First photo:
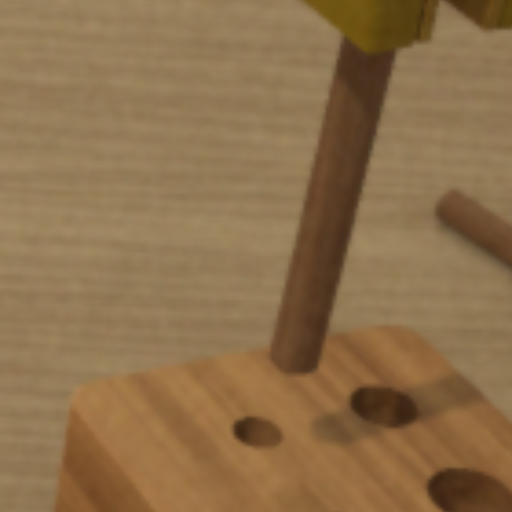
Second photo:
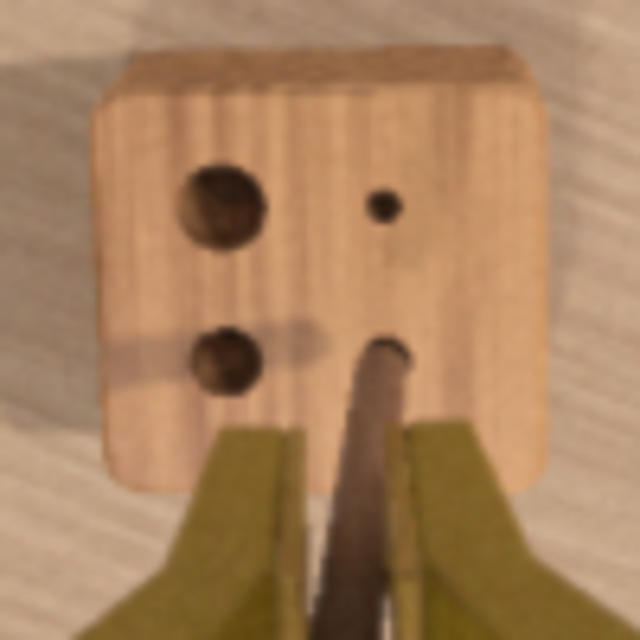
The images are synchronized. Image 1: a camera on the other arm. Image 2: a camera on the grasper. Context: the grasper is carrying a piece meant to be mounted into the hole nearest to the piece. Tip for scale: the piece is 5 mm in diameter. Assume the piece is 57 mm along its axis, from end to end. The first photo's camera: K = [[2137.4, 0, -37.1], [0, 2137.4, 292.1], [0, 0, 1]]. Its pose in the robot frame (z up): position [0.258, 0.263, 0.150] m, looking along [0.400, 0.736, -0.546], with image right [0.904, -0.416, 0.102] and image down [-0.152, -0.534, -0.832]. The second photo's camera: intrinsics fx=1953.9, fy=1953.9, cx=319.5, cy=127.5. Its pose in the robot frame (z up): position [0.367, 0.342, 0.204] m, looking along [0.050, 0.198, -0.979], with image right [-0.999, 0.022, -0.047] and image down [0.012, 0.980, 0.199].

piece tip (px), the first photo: [292, 365]
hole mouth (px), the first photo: [257, 432]
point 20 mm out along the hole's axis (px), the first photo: [294, 267]
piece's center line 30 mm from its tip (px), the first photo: [358, 90]
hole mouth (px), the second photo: [385, 361]
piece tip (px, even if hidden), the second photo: [381, 368]
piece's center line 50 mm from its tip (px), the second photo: [347, 623]
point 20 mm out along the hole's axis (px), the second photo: [382, 434]
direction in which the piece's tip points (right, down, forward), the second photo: [0.08, -0.22, 0.97]
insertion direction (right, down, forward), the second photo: [0.05, -0.20, 0.98]
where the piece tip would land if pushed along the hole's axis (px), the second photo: [383, 334]
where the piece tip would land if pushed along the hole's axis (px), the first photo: [273, 448]
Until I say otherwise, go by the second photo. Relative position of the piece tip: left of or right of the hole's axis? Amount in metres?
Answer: 0.000 m
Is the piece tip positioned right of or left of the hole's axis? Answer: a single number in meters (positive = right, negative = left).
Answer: 0.000
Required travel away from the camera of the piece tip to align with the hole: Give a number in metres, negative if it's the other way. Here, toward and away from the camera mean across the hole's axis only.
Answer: +0.003
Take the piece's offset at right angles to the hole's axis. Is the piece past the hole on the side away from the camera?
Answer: No
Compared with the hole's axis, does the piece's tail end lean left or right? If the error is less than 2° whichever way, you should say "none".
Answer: none
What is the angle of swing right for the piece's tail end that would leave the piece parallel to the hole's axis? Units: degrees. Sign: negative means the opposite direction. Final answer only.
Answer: +2
